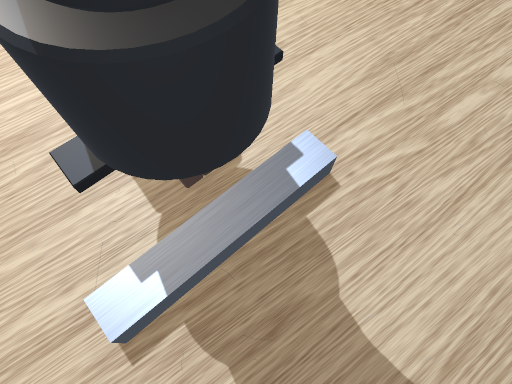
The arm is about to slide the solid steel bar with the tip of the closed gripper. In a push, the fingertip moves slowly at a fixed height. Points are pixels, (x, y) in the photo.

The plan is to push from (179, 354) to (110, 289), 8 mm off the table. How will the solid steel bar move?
It slides, and turns clockwise by about 20° (seen from above).
